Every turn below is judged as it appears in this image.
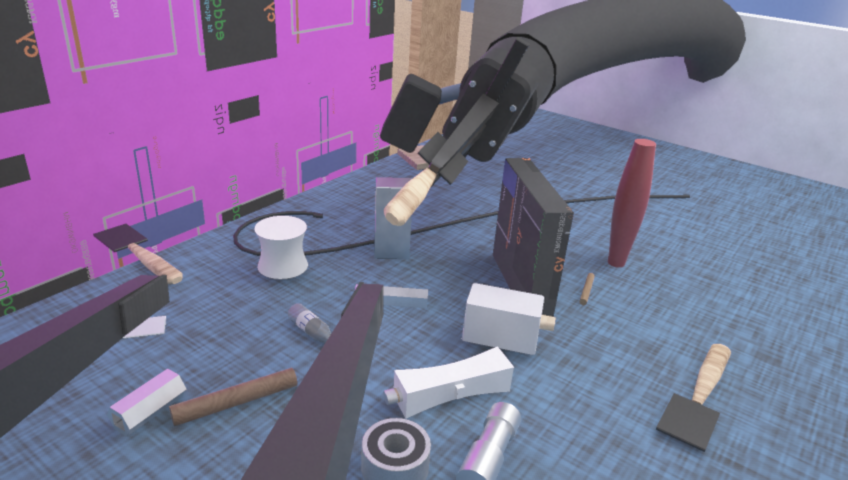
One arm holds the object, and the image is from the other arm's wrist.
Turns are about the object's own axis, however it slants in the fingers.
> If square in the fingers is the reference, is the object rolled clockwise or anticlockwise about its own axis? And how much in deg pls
clockwise, 15°
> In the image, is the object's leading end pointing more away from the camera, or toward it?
toward
